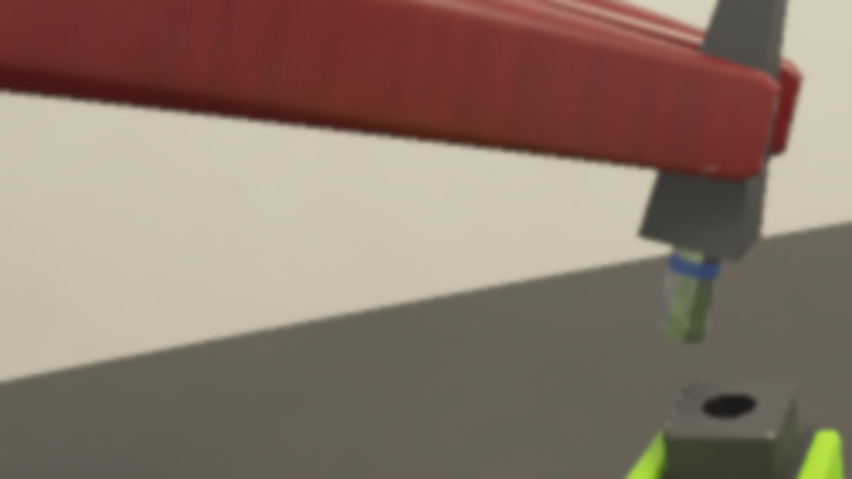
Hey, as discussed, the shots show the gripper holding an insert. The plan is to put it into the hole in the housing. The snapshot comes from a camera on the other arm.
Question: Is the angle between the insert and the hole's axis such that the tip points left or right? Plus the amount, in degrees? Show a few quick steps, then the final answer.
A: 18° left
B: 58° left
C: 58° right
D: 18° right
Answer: Tip at (680, 334)
20 mm back along its center line: (729, 104)
If it were straight, that would be at (655, 107)
The difference has a component of 74.3 px right
At about 12.28 px/mm, that's 74.3 / 12.28 = 6.1 mm
Its rear end leans asin(6.1 / 20) = 18° that way, so its tip points left
Final answer: A
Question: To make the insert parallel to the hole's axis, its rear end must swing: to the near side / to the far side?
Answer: near side
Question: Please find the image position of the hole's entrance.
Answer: (729, 405)
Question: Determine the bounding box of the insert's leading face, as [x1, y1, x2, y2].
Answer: [655, 325, 705, 343]
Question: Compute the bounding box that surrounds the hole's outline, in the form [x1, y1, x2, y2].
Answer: [701, 393, 757, 418]
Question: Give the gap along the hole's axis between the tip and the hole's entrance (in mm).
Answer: 7.7 mm
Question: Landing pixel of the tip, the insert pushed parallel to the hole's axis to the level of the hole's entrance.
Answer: (690, 414)
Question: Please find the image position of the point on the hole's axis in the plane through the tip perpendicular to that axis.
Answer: (720, 325)
